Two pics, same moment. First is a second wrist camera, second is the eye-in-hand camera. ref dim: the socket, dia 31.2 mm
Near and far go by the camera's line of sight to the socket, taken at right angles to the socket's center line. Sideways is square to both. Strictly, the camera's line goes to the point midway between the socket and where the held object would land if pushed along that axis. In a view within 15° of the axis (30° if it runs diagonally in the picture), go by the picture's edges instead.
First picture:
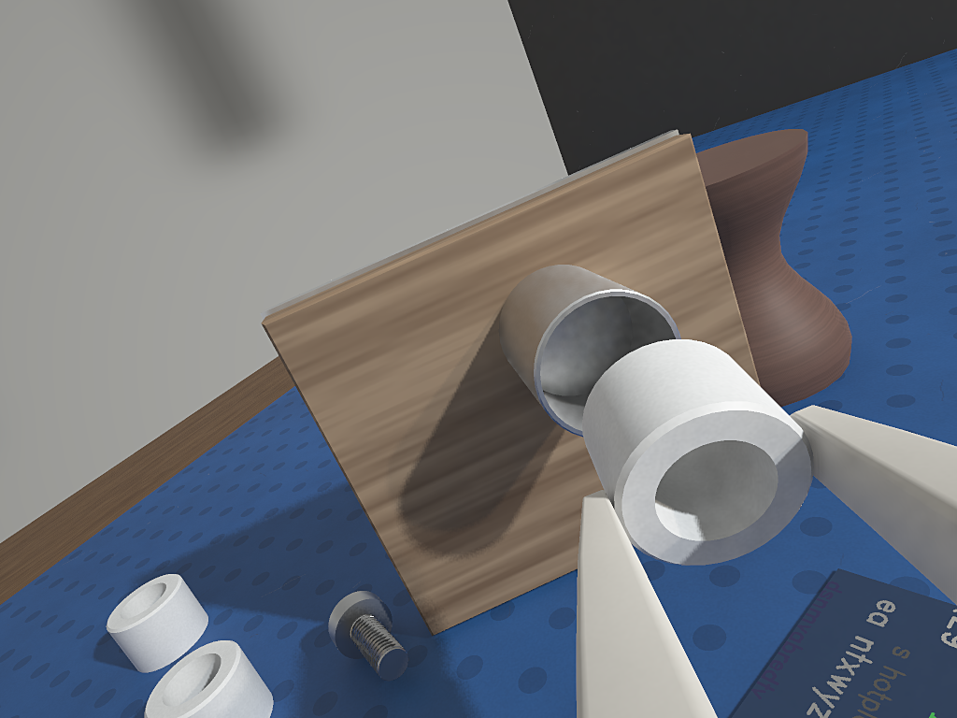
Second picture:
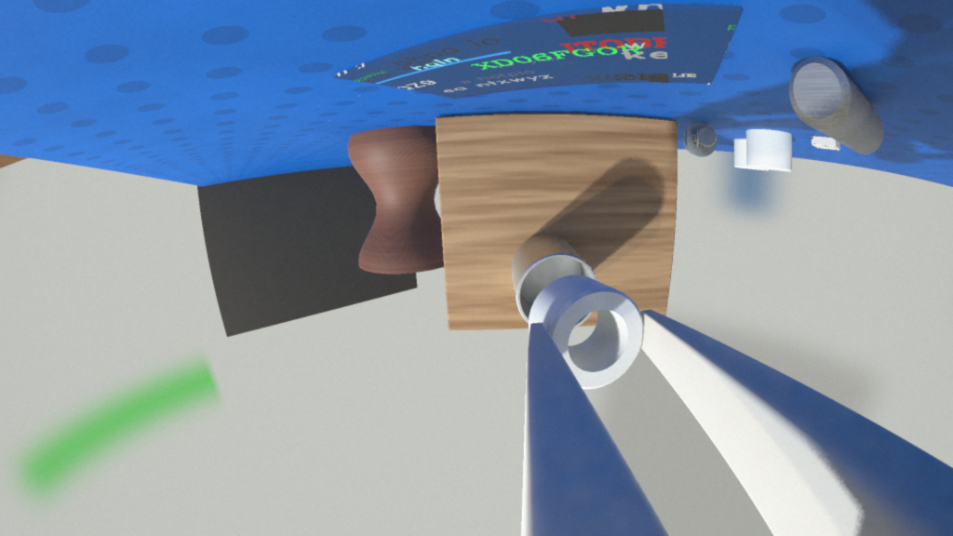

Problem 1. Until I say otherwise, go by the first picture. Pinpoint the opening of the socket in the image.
(610, 367)

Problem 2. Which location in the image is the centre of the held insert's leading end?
(665, 416)

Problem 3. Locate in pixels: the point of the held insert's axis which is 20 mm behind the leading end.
(712, 486)

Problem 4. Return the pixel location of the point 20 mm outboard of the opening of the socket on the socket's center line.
(649, 398)

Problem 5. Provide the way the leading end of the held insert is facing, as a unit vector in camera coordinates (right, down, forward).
[-0.07, -0.44, 0.90]

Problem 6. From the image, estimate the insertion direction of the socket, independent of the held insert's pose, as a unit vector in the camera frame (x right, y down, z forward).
[-0.16, -0.27, 0.95]

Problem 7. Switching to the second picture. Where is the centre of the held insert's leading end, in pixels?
(572, 319)

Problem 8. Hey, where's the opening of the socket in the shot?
(558, 295)

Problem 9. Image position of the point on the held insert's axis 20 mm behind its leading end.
(596, 339)

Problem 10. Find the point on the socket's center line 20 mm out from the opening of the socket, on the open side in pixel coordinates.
(568, 315)

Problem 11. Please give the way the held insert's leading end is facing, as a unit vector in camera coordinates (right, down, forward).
[-0.07, -0.14, 0.99]

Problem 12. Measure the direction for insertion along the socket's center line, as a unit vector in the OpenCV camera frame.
[0.07, -0.27, 0.96]

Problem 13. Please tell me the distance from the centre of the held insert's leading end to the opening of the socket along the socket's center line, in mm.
26.2 mm

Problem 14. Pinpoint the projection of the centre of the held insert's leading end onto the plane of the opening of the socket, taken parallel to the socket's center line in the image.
(558, 292)

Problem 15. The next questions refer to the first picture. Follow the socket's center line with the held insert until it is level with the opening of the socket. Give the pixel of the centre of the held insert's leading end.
(611, 372)

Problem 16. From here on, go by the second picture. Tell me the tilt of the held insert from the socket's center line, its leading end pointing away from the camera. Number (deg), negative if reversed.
3

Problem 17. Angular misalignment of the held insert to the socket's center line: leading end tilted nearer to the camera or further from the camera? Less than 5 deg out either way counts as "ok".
ok

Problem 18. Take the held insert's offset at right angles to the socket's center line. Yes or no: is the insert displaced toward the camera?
Yes

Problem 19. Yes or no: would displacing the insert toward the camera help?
No

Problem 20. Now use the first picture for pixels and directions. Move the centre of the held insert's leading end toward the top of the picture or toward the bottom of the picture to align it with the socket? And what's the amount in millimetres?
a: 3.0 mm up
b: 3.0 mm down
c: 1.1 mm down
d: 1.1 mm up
d

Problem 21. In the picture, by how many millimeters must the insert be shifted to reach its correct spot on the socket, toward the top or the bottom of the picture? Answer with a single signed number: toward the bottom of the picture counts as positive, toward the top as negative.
-1.1 mm
